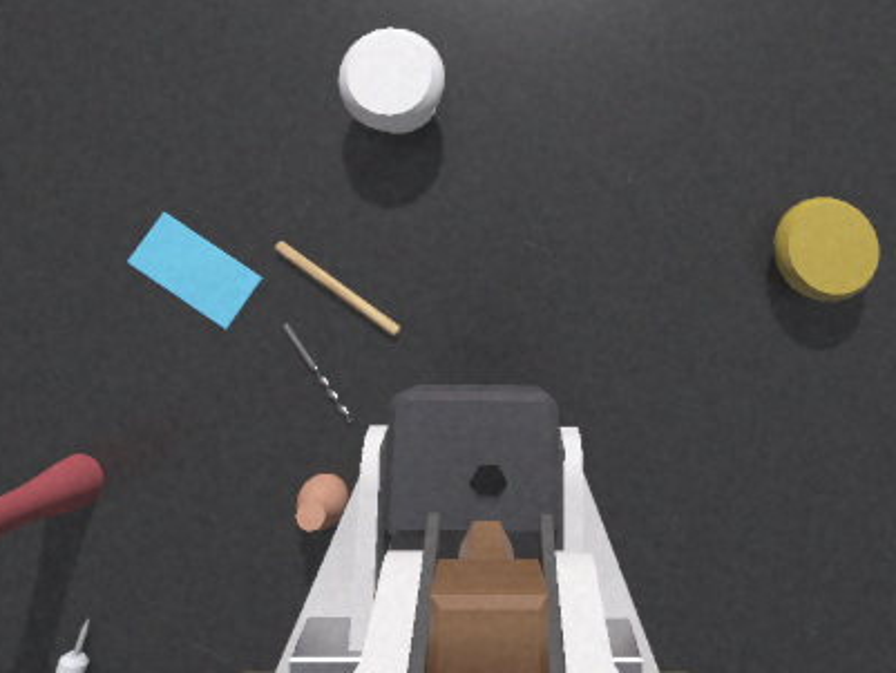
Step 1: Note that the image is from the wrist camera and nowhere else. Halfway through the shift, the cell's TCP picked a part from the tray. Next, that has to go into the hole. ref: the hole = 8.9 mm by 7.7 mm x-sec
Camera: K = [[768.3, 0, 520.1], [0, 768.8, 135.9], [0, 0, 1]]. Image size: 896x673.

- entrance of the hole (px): (488, 483)
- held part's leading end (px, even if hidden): (486, 544)
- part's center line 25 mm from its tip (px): (486, 584)
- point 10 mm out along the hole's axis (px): (488, 491)
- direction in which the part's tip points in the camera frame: [-0.05, 0.30, 0.95]
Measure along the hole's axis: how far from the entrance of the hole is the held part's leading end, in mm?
Can't tell exactly from nearly end-on: roughly 45 to 65 mm. A look from the side would settle it.
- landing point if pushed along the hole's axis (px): (488, 491)
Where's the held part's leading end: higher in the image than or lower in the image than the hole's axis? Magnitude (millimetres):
lower, 1.6 mm
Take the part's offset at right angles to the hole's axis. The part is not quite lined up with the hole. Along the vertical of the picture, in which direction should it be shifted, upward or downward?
Upward
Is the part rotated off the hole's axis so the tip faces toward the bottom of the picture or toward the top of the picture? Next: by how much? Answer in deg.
down, 1°
